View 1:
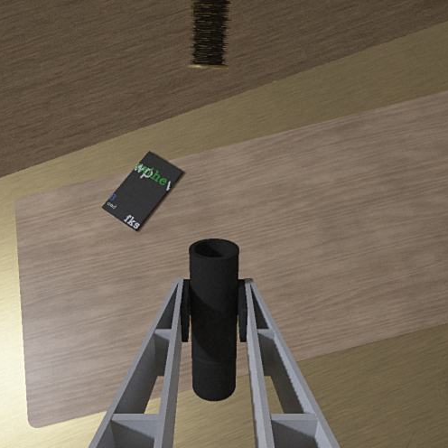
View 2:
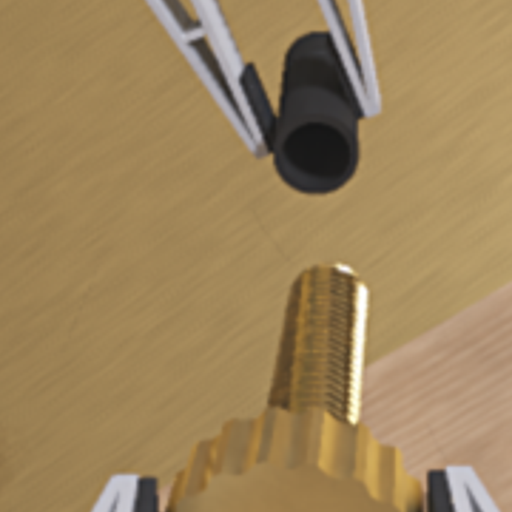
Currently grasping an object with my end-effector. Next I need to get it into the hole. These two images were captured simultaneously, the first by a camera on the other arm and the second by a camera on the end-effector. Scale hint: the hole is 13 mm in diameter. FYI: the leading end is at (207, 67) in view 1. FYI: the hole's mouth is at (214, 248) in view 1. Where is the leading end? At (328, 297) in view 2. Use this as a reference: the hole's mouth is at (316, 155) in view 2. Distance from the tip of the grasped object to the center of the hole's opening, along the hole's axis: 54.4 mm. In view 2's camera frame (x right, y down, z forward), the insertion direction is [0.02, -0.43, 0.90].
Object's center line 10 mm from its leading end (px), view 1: (209, 27)
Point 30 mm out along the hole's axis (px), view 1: (214, 156)
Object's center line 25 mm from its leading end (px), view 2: (316, 383)
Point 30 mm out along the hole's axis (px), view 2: (313, 219)
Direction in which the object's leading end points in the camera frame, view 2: [0.08, -0.43, 0.90]
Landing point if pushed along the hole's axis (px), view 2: (329, 163)
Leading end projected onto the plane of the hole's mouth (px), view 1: (208, 245)
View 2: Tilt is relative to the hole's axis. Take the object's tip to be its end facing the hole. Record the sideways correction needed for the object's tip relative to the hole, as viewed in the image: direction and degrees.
Left, 3.3°
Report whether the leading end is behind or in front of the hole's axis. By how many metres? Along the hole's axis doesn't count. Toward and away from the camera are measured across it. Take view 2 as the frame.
Behind, 0.0017 m
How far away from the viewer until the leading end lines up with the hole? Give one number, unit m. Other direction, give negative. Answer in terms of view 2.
-0.0017
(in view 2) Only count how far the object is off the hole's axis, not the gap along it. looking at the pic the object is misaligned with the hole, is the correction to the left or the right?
to the left
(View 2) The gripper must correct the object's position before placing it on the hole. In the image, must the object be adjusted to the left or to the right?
To the left
